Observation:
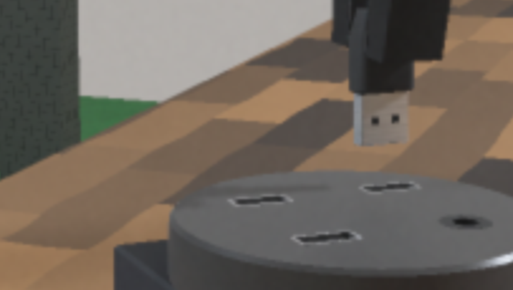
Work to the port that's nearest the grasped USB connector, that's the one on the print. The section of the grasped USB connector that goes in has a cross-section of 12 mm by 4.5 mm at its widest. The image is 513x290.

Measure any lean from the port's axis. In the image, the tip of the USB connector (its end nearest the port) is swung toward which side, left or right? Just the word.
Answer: right
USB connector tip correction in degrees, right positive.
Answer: -3.0
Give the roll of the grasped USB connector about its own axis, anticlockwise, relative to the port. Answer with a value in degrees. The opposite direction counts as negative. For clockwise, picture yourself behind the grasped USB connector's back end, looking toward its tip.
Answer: -3.7
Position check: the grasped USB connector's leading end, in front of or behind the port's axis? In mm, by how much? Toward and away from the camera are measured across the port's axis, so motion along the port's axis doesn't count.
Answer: Can't tell exactly from this view: somewhere between 0.0 mm and 10.0 mm behind. I'd look again from closer, or from another side.
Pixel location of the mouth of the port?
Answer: (390, 187)
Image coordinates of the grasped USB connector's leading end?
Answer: (380, 143)
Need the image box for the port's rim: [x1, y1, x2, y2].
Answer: [361, 182, 418, 192]
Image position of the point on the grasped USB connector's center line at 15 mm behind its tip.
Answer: (381, 77)
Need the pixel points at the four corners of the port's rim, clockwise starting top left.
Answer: (361, 187), (407, 182), (418, 187), (372, 192)
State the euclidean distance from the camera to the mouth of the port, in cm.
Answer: 34.6 cm
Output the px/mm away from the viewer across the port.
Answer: 1.0
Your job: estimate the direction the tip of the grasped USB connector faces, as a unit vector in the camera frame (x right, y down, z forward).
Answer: [0.04, 0.94, 0.35]
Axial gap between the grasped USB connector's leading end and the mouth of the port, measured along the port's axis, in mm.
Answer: 10.1 mm
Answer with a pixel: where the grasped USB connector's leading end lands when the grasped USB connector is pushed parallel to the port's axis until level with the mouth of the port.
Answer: (378, 185)
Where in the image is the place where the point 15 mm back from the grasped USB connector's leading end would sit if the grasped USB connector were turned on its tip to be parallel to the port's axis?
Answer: (384, 78)
